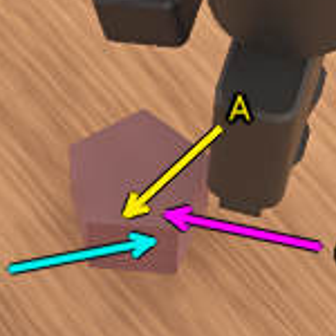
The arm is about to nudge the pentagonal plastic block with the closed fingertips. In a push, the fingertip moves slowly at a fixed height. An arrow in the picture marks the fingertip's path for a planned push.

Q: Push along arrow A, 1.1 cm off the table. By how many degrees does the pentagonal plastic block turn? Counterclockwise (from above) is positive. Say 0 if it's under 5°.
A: 0
